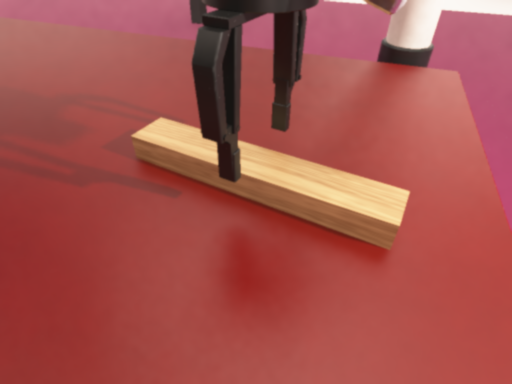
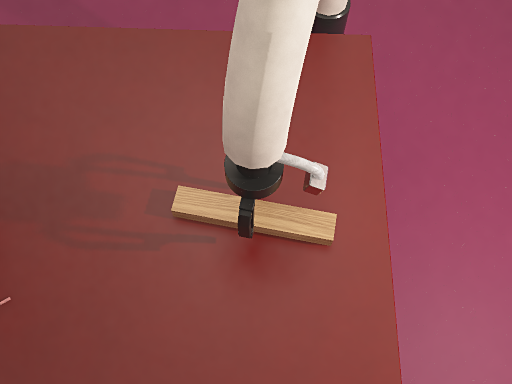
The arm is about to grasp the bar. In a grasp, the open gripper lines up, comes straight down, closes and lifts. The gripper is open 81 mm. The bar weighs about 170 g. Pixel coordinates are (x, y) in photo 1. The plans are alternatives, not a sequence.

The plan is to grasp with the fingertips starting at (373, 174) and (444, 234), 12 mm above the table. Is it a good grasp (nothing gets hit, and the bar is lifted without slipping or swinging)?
No.

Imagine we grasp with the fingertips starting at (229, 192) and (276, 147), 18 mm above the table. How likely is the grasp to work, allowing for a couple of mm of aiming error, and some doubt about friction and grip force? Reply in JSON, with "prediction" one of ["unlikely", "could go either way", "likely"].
{"prediction": "likely"}

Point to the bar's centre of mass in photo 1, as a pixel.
(255, 172)
